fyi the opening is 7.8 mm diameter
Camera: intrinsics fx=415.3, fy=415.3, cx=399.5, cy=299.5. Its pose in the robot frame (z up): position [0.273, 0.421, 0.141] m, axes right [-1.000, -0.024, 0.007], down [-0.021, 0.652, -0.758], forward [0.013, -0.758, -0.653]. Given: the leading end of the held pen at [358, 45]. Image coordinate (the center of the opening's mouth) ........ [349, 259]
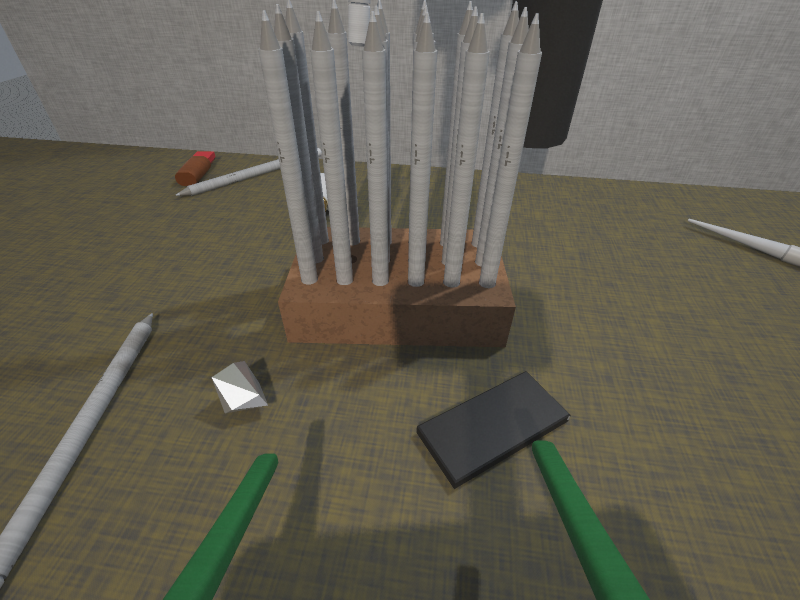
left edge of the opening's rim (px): [341, 259]
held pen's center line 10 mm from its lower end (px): [359, 10]
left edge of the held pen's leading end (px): [351, 45]
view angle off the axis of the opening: 55.1°
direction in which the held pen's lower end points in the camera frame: [-0.08, 0.82, 0.57]
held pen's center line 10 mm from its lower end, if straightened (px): [357, 10]
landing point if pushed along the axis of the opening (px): [369, 255]
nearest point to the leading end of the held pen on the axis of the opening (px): [330, 47]
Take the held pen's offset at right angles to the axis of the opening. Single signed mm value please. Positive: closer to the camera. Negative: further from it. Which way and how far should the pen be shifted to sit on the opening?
2.3
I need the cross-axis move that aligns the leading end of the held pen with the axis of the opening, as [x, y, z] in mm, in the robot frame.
[9.4, 3.6, 0.0]
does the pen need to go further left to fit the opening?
yes
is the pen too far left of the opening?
no
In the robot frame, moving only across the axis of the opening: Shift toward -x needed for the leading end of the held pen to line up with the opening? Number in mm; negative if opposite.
-9.4
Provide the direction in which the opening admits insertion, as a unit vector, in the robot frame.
[0.00, 0.00, -1.00]
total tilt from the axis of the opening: 7.1°
